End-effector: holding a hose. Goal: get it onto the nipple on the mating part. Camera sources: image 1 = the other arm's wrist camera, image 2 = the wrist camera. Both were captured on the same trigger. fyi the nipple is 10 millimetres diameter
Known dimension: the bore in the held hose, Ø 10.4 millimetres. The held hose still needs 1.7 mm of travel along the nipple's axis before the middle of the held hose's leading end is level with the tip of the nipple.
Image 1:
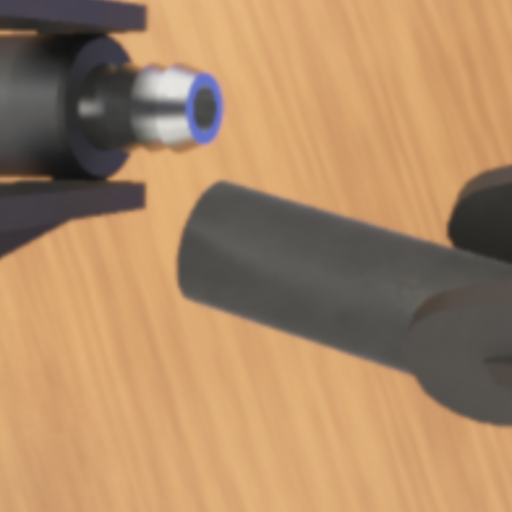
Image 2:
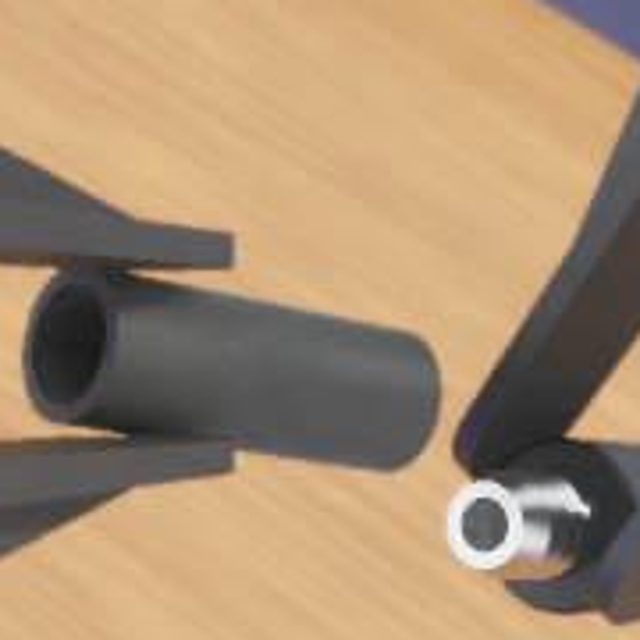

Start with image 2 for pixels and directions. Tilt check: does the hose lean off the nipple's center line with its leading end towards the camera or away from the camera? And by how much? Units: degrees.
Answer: Towards, 14 deg

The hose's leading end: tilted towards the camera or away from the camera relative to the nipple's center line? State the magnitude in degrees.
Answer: Towards, 14 deg

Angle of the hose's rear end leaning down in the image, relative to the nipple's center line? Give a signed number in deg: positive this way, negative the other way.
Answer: -4

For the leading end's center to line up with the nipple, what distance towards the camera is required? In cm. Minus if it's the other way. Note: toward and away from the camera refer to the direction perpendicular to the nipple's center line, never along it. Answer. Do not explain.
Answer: +0.9

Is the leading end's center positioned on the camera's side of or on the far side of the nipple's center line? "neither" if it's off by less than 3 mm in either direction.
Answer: Far side
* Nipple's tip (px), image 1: (204,108)
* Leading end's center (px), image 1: (205,239)
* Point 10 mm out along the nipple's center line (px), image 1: (287,109)
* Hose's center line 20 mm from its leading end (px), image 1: (379,295)
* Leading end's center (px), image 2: (393,401)
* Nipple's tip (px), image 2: (484,524)
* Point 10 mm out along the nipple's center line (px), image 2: (424,524)
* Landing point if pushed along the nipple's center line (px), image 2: (403,402)
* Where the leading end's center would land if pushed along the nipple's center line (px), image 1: (191,238)
